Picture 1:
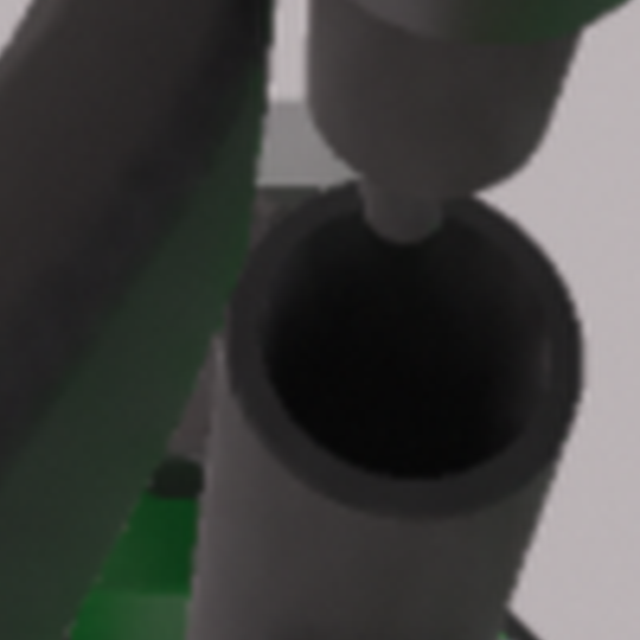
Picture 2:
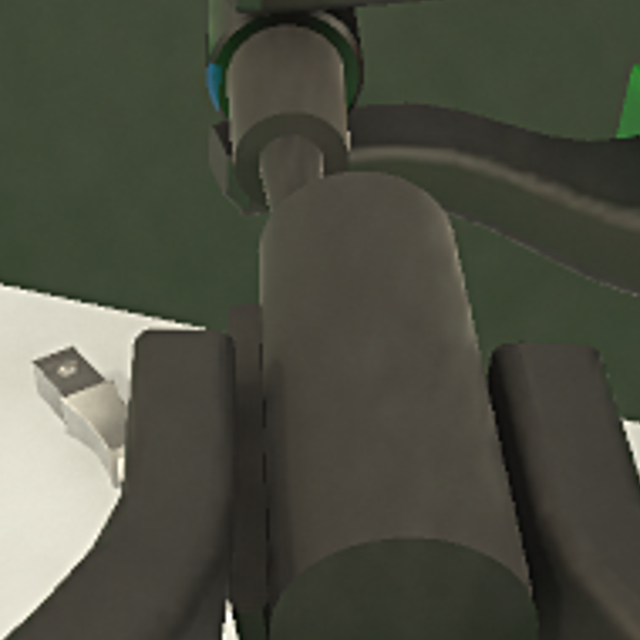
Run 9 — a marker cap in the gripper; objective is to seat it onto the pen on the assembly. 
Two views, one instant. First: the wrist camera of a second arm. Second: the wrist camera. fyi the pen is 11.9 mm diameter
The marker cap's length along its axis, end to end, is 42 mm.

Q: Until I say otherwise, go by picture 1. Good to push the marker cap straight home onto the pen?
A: No. Move the marker cap 1.3 mm to the left and 4.8 mm further from the camera. Then guide it straight on.
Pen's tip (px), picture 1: (402, 206)
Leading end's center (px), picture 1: (404, 338)
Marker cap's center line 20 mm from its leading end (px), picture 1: (365, 507)
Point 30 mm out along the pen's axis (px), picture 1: (348, 465)
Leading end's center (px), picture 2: (355, 252)
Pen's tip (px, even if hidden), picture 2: (295, 228)
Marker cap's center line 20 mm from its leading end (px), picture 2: (374, 403)
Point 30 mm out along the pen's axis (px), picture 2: (311, 461)
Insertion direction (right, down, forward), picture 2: [0.07, -0.57, 0.82]
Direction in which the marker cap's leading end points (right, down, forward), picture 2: [0.07, -0.57, 0.82]
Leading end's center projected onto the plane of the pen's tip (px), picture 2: (353, 233)
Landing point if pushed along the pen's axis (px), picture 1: (411, 309)
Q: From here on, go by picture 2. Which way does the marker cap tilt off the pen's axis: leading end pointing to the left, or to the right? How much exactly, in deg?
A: 0.0°
